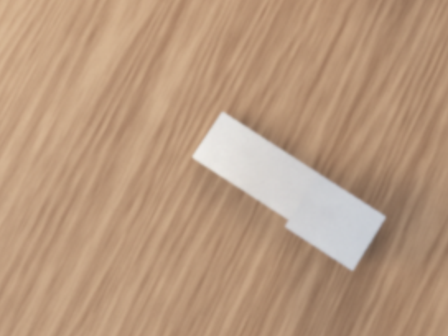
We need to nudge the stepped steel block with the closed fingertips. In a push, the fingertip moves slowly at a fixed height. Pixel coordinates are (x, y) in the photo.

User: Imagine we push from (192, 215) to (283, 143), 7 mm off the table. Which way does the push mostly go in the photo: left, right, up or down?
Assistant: right

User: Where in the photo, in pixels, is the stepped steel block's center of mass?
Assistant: (311, 202)

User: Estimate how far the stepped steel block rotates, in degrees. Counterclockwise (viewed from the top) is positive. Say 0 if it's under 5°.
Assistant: -46
